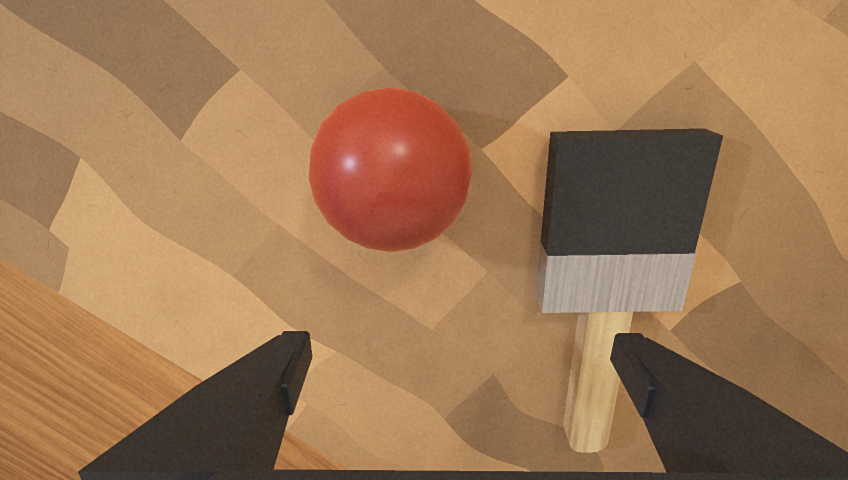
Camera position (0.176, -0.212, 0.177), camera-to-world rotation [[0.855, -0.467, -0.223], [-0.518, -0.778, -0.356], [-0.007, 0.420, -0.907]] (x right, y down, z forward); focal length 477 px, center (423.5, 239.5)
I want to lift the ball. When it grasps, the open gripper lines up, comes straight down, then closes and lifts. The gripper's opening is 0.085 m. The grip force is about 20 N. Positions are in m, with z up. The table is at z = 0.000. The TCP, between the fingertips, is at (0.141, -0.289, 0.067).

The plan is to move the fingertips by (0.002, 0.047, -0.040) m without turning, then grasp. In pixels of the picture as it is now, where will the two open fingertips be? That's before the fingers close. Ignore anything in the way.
(256, 163) and (520, 164)

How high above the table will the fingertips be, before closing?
0.028 m

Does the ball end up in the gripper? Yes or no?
Yes
